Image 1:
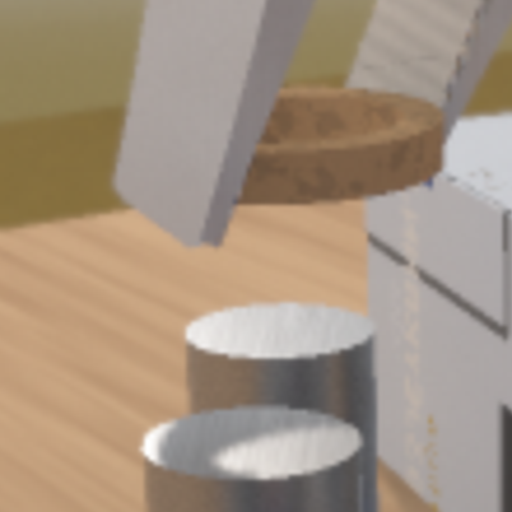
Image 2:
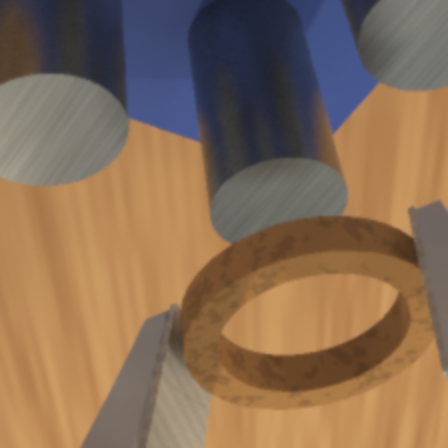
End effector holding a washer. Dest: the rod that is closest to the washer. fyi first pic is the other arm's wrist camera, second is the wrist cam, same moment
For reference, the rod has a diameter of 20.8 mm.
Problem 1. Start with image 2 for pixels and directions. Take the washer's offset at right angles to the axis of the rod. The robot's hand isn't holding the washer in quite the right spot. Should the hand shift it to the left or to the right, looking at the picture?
It should shift it to the left.
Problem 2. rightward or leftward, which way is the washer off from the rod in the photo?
rightward
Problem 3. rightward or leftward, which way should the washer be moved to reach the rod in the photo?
leftward
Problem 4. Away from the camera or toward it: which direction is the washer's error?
Toward the camera.
